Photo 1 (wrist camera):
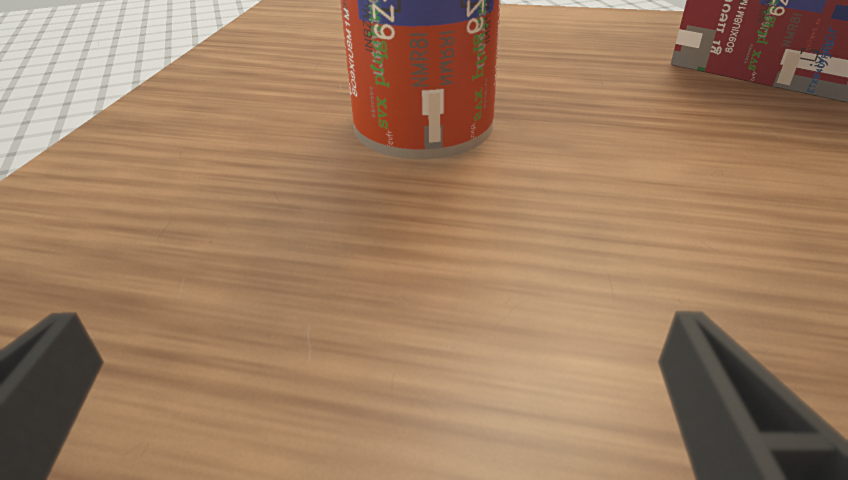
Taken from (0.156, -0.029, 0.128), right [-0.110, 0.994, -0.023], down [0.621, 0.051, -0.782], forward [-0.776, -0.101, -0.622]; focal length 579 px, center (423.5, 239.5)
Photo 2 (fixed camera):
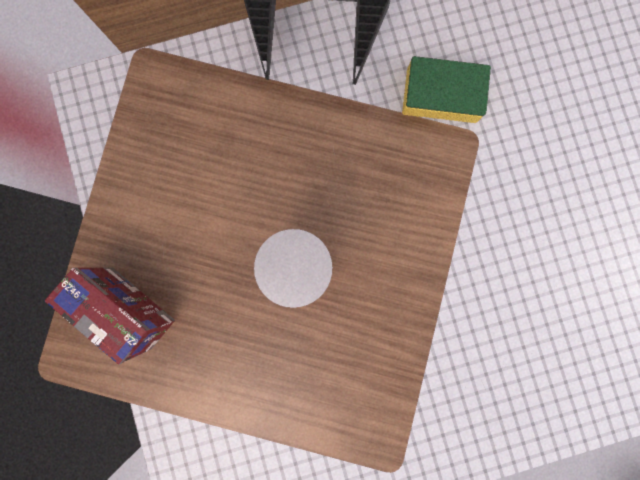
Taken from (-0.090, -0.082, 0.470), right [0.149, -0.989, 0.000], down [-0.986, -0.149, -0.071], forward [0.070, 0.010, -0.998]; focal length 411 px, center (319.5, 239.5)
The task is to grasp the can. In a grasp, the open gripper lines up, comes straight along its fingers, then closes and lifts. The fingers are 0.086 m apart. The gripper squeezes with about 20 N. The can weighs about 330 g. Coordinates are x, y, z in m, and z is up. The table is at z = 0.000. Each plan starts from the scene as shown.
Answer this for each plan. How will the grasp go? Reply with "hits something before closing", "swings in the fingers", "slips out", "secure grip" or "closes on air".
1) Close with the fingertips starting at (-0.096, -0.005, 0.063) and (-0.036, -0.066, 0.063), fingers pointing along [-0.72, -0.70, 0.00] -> closes on air
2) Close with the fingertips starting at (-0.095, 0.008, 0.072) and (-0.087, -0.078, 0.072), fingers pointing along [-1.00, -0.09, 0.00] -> hits something before closing
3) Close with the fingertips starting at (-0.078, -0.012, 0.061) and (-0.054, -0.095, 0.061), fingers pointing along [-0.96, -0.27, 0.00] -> slips out
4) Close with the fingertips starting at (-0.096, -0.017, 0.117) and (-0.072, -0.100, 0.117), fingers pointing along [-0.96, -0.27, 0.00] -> secure grip
